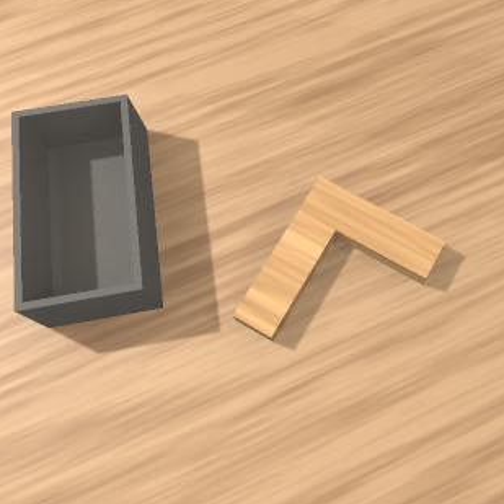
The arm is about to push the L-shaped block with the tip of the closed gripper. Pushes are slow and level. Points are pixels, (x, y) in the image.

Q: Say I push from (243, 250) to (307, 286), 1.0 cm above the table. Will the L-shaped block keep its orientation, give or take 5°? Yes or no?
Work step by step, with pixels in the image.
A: In the image, it goes mostly right.
The center of mass is at (332, 250).
The push's line passes below the center of mass.
Pushing right, below the center of mass, turns it counterclockwise.
Answer: No
